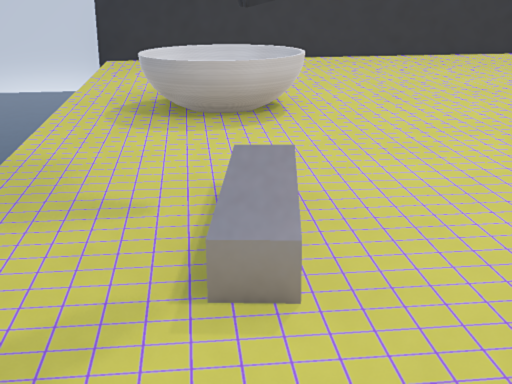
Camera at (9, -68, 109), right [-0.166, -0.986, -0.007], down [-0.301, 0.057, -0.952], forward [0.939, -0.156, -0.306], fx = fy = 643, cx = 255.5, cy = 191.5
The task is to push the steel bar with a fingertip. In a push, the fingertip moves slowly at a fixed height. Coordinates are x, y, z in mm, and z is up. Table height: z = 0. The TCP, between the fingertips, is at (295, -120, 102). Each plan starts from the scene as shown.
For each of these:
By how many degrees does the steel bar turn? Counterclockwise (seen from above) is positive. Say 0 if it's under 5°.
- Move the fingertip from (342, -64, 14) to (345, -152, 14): -29
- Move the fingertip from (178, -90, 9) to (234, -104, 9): 0
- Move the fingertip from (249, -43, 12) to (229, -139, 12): 39
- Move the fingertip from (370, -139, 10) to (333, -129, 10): 0
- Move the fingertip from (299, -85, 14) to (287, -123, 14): -21
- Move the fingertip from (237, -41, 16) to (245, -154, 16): 49
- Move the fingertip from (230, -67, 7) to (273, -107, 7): 16
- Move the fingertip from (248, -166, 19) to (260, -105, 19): -25
